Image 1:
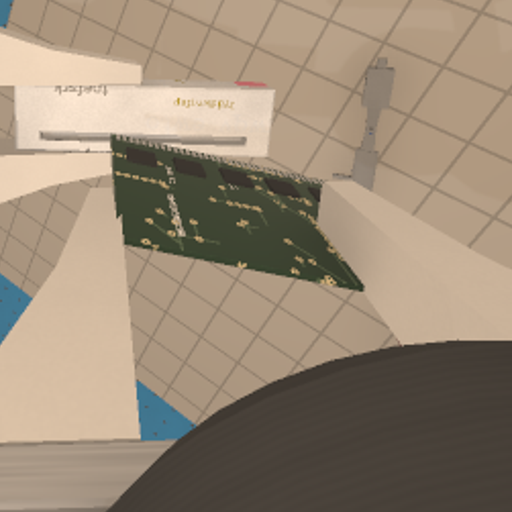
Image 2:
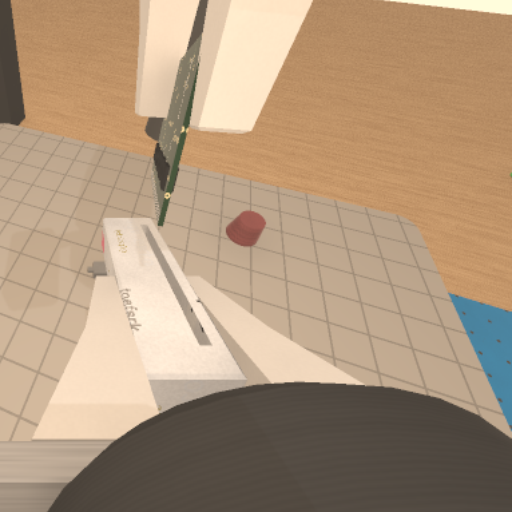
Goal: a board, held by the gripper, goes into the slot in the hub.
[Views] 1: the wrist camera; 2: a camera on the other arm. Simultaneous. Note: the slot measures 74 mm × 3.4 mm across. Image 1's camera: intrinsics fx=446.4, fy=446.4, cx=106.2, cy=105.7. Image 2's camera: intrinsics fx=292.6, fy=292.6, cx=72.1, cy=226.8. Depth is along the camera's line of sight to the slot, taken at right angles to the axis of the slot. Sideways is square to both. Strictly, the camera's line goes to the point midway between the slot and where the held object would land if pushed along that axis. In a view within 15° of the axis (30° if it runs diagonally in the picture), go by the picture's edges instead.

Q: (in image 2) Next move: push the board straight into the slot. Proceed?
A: Not yet. Tilt the board's back end 6° to the left and 4° toward the viewer, pivoting on its leading end. Turn it 12° anticlockwise, as seen from its back end. Move the board 7.6 mm to the right and 22.1 mm toward the viewer. Then slide it straight in.
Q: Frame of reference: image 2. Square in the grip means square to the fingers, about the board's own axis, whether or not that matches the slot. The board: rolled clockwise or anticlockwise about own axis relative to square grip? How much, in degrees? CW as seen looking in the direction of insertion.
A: clockwise, 15°
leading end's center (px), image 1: [221, 159]
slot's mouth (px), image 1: [143, 138]
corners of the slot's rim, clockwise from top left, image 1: [40, 131], [246, 137], [245, 146], [40, 140]
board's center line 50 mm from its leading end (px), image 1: [283, 269]
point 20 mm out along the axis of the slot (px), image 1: [147, 158]
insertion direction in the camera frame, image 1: [0.01, -0.24, 0.97]
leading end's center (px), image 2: [155, 194]
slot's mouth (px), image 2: [165, 266]
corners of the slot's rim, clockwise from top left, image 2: [140, 224], [146, 224], [212, 345], [199, 345]
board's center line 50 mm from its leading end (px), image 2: [187, 57]
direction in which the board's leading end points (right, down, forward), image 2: [-0.11, 0.91, 0.40]
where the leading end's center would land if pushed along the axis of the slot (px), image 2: [149, 237]
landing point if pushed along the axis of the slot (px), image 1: [208, 139]
